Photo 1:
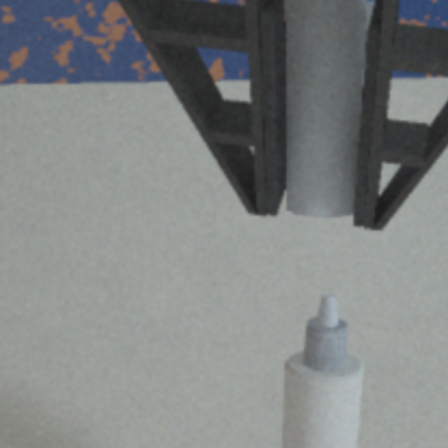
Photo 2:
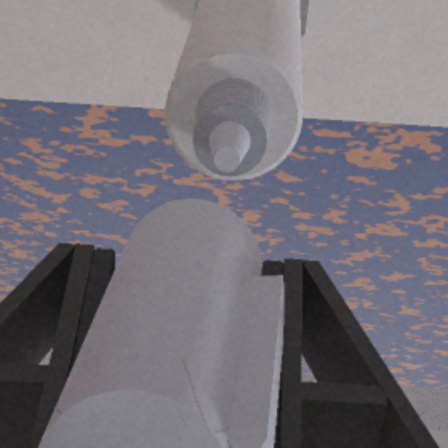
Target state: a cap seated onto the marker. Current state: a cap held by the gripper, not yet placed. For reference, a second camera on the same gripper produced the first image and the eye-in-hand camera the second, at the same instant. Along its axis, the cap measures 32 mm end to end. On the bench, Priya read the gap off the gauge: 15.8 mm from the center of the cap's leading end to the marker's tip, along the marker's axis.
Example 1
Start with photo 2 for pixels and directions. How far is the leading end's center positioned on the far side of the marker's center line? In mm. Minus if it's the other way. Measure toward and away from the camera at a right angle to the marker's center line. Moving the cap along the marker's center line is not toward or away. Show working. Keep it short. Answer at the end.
Photo 2: leading end at [192, 264], marker at [227, 159]
Photo 1: leading end at [321, 211], marker at [329, 295]
Let g be the gap along the axis, d the offset away from photo 2's camera, and s the offset to the right in photo 2
s ≈ -1.5 mm
In photo 2 it looks 9.4 mm out along the axis: 0.36 g + 0.93 d + 0.02 s = 9.4
In photo 1 it looks 14.0 mm out along the axis: 0.96 g - 0.28 d - 0.05 s = 14.0
Solving: g = 15.7 mm, d = 4.1 mm
So: 4.1
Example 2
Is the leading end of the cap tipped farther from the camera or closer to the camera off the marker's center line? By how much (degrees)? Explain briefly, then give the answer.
If it were straight, the cap would be seen about 26° from end-on
It's seen about 25° from end-on
Its rear end leans 26 - 25 = 1° closer to the camera, so its leading end points farther from the camera
So: Farther, 1°
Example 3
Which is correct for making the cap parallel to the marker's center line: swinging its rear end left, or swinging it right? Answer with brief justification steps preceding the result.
Leading end at [192, 264]
20 mm back along its center line: [159, 383]
If it were straight, that would be at [169, 390]
The difference has a component of 11.2 px left
At about 13.83 px/mm, that's 11.2 / 13.83 = 0.8 mm
Its rear end leans asin(0.8 / 20) = 2° that way, so its leading end points right
So: Right
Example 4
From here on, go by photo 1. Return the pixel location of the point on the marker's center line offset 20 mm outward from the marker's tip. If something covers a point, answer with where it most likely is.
[336, 183]
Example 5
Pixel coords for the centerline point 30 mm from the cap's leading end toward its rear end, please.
[326, 6]
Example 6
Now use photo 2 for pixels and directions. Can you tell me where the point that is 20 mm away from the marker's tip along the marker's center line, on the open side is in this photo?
[214, 245]
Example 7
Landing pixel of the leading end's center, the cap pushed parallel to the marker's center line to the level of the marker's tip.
[205, 194]
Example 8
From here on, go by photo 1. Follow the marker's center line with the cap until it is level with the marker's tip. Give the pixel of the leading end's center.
[316, 300]
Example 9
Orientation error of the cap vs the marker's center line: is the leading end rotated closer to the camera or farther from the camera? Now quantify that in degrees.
Closer, 2°
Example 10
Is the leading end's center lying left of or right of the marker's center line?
Left
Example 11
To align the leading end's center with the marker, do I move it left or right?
Right
